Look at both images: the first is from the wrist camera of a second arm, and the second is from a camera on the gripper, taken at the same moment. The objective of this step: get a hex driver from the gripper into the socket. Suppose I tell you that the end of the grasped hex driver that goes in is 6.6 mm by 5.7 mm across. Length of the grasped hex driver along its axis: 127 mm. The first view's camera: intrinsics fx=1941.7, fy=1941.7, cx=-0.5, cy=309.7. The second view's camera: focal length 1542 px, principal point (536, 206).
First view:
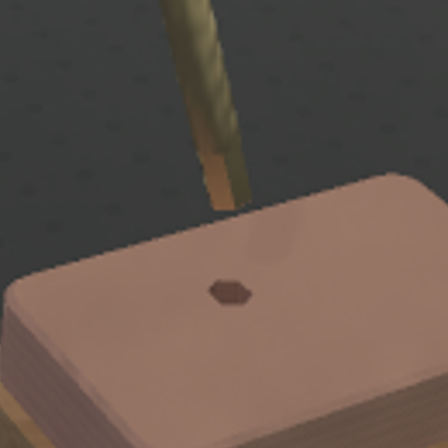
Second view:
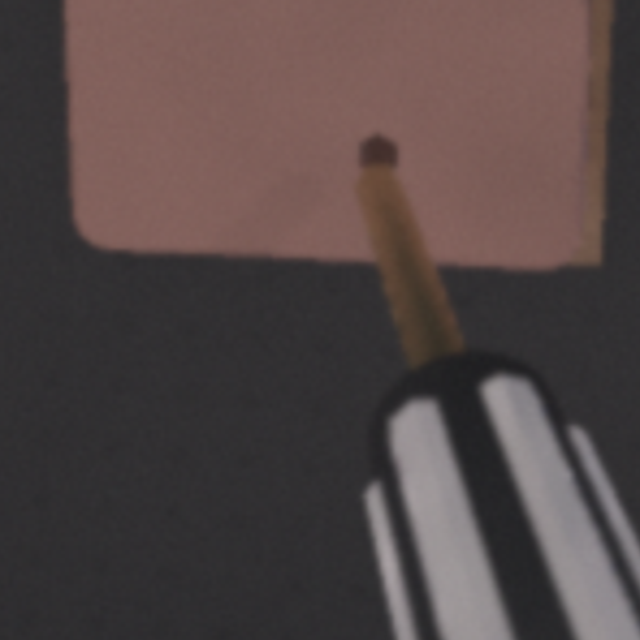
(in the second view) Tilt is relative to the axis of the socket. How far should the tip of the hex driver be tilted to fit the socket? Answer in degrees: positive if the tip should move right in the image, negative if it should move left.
+16°
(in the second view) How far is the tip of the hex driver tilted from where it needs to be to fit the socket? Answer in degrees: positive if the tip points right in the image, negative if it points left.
-16°
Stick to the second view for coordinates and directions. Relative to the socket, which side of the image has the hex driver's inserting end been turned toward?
Left
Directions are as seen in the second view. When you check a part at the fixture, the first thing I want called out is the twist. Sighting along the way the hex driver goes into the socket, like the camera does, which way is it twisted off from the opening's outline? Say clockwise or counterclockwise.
clockwise
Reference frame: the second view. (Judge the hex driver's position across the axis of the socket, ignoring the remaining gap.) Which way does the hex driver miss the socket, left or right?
right
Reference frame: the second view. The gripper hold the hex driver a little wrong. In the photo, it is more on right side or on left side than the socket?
Right side
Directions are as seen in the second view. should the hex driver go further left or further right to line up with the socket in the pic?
further left
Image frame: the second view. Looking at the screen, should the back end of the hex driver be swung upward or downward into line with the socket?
upward
